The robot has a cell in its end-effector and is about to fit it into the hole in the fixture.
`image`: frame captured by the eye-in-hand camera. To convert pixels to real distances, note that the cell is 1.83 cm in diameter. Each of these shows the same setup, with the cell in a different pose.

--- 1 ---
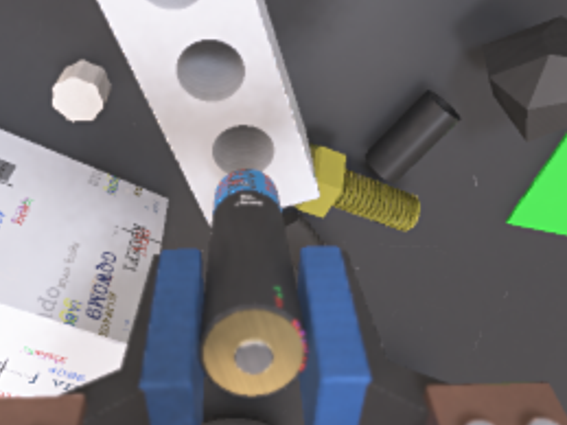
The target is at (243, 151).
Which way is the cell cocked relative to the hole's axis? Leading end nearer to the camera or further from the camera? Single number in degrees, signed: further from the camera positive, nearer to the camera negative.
16

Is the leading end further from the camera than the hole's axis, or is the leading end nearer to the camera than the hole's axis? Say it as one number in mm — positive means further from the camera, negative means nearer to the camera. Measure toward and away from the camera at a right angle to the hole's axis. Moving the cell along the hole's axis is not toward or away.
6

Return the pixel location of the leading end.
(246, 198)

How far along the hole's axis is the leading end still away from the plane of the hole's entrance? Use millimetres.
14 mm

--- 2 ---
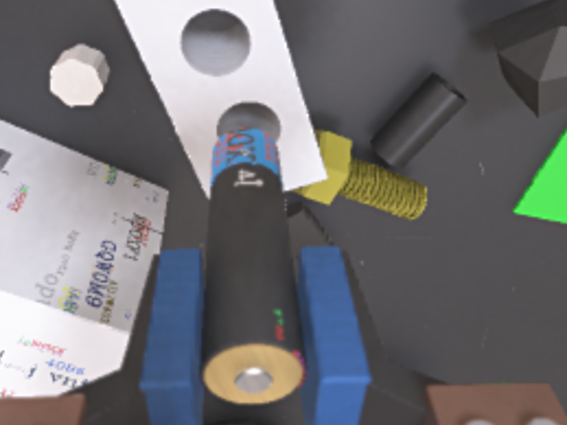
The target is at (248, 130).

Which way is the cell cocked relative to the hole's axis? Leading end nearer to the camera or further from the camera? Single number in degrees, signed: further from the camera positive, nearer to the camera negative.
-2

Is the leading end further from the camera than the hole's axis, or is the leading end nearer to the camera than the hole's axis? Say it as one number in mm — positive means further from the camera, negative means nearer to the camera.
1

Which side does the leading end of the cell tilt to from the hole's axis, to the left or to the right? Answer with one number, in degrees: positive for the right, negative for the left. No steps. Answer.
1

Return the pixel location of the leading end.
(245, 155)

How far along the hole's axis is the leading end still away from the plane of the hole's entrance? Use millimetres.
12 mm

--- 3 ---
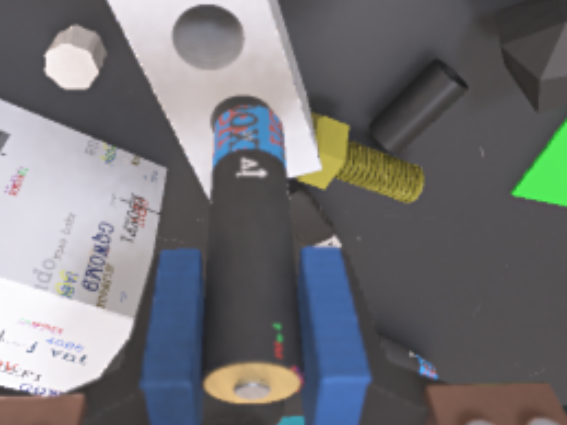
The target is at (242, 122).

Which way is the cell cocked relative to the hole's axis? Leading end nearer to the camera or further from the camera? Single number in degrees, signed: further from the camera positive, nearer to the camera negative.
-6

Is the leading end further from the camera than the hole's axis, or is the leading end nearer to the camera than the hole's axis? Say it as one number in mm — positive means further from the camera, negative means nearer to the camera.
-6

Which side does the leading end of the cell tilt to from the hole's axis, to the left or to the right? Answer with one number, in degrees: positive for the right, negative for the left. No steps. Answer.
1

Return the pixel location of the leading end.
(249, 131)

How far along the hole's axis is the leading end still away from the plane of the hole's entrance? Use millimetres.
13 mm

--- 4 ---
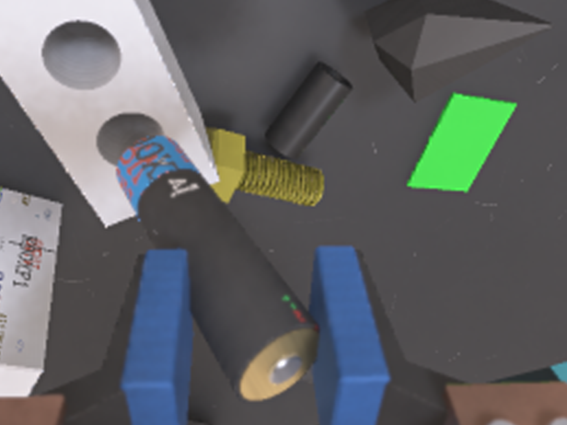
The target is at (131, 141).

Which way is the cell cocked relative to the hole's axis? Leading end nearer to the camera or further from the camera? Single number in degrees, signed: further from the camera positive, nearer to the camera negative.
0

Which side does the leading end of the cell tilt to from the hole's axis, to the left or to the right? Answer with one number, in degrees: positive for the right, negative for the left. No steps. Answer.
-17

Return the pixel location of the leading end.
(150, 165)

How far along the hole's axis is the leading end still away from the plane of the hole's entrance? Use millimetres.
12 mm

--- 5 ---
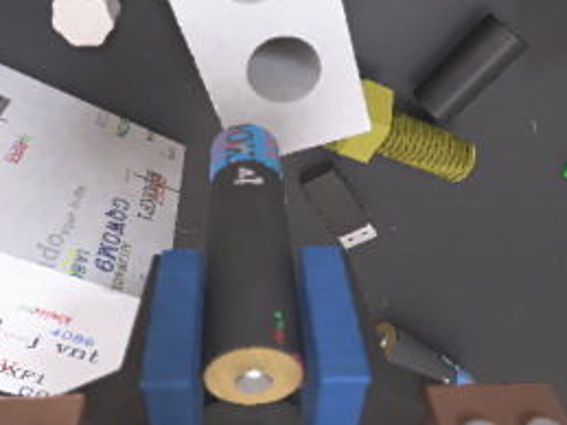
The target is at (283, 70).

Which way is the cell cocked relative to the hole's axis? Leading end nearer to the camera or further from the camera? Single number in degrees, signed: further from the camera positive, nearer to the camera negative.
0

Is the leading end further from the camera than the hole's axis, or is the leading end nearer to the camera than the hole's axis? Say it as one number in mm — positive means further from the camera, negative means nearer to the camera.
23

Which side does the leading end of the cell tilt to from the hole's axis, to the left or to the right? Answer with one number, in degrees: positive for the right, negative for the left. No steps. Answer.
0

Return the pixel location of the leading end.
(245, 151)

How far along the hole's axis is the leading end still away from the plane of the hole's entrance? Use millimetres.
1 mm

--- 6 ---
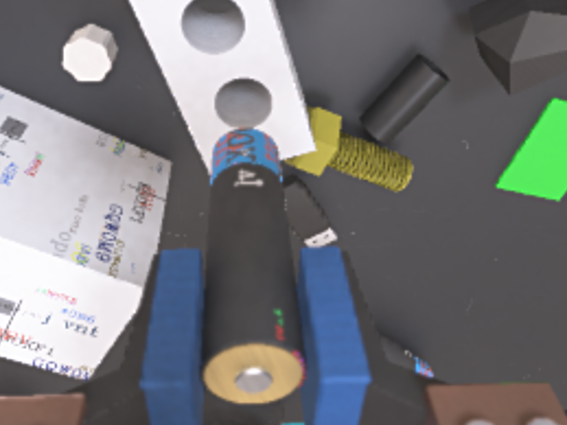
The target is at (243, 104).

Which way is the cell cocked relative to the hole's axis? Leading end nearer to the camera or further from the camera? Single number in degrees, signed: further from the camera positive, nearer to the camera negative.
0

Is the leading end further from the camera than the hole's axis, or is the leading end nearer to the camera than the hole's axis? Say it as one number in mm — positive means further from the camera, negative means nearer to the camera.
0

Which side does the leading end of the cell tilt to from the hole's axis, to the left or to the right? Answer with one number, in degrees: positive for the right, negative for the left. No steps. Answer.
0

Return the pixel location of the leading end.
(245, 155)

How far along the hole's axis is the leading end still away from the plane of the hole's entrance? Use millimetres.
29 mm

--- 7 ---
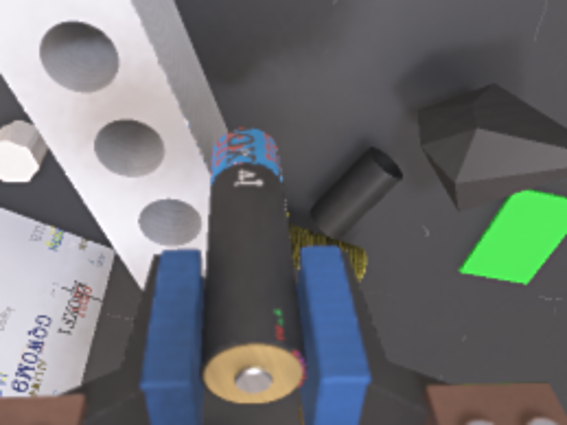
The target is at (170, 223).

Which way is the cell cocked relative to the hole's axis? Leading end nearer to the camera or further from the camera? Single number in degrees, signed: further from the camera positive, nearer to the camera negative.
0

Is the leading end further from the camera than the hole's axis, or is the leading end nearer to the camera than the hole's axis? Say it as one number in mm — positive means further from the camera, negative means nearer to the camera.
-26

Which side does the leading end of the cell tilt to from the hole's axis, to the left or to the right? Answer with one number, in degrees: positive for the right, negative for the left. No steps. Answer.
0

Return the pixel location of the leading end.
(245, 155)

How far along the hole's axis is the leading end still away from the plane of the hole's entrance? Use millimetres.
0 mm

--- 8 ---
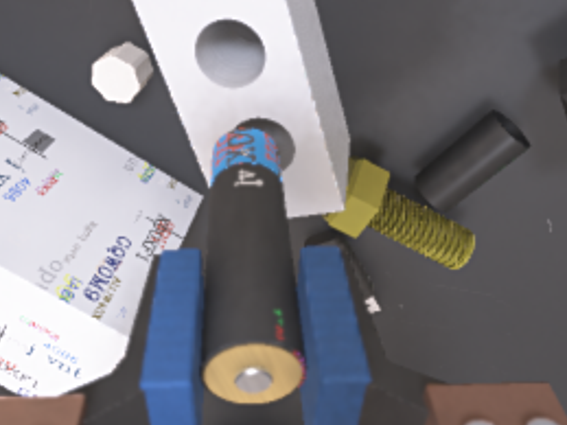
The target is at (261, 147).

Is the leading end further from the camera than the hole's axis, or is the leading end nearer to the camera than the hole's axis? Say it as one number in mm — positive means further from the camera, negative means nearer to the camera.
2

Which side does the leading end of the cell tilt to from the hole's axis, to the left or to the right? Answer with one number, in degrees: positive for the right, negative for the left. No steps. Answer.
-13

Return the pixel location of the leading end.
(245, 155)

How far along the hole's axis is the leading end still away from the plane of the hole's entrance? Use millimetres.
4 mm
